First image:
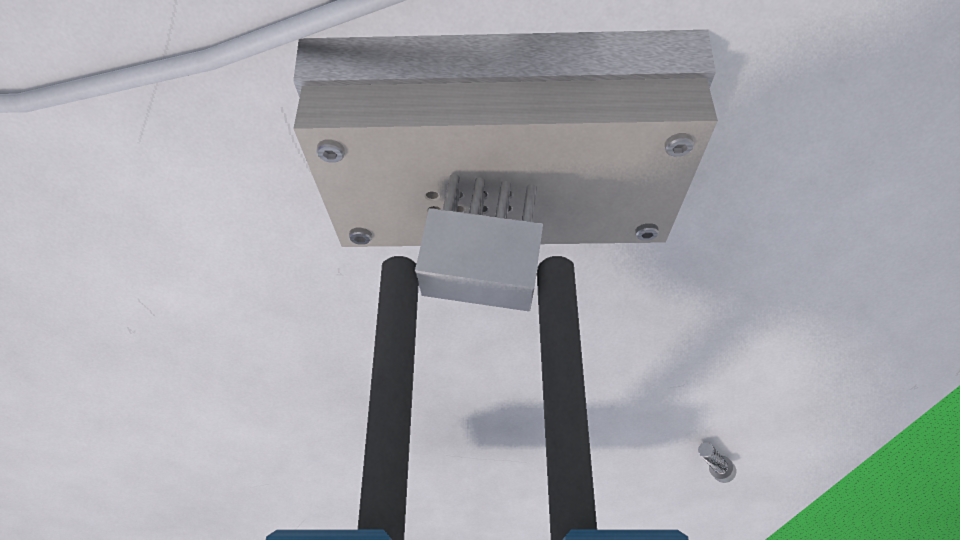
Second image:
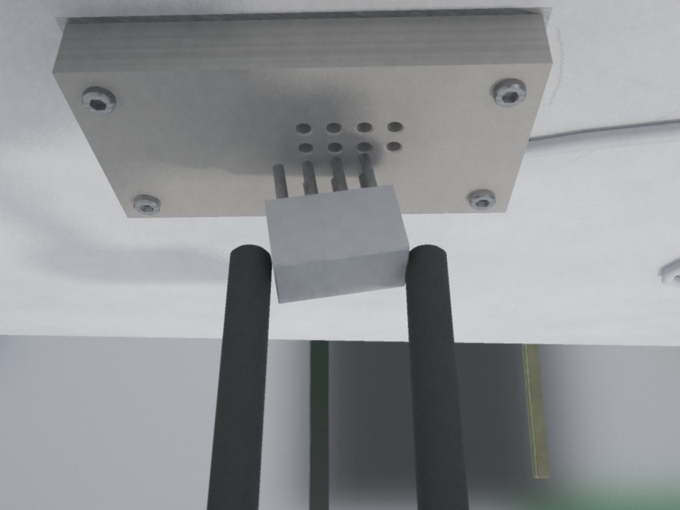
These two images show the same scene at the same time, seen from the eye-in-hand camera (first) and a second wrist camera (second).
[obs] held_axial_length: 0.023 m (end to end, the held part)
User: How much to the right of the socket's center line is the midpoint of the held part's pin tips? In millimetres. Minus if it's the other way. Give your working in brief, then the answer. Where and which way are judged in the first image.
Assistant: Leading end at (493, 189), socket at (469, 203)
Gap along the axis ≈ 1.8 mm
Pushed straight in, it lands at (492, 182)
Its miss has a component of 23.4 px to the right
Scale that way ≈ 4.87 px/mm
Offset = 23.4 / 4.87 = 4.8 mm
=> 4.8
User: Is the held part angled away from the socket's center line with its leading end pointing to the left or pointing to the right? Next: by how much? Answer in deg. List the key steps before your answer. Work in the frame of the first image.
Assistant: Leading end at (493, 189)
20 mm back along its center line: (476, 279)
If it were straight, that would be at (494, 276)
The difference has a component of 17.2 px to the left
At about 5.43 px/mm, that's 17.2 / 5.43 = 3.2 mm
Its back end leans asin(3.2 / 20) = 9° that way, so its leading end points to the right
=> right, 9 deg
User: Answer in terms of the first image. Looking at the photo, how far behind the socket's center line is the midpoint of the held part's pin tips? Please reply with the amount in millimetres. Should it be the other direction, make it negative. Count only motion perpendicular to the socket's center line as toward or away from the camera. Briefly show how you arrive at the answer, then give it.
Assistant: The first image: leading end at (493, 189), socket at (469, 203)
The second image: leading end at (321, 172), socket at (349, 139)
Let g be the gap along the axis, d the offset away from the first image's camera, and s the offset to the right in the first image
s ≈ 4.8 mm
In the first image it looks -2.8 mm out along the axis: 0.81 g + 0.59 d - 0.01 s = -2.8
In the second image it looks 5.8 mm out along the axis: 0.77 g - 0.64 d - 0.01 s = 5.8
Solving: g = 1.7 mm, d = -7.0 mm
=> -7.0
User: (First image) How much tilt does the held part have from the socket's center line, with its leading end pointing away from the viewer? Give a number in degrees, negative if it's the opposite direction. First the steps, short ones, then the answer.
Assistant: Leading end at (493, 189)
20 mm back along its center line: (476, 279)
If it were straight, that would be at (494, 276)
The difference has a component of 4.6 px away from the viewer
At about 2.66 px/mm, that's 4.6 / 2.66 = 1.7 mm
Its back end leans asin(1.7 / 20) = 5° that way, so its leading end points toward the viewer
=> -5
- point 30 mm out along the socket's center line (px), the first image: (468, 333)
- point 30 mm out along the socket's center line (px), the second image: (350, 295)
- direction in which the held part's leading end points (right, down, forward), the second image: [-0.16, -0.81, 0.57]
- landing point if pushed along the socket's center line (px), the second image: (322, 164)
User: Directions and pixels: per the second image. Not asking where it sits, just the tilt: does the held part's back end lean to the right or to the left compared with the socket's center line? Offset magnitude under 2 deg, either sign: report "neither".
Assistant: right
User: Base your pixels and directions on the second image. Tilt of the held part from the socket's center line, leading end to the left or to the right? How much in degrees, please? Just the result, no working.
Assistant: left, 9 deg
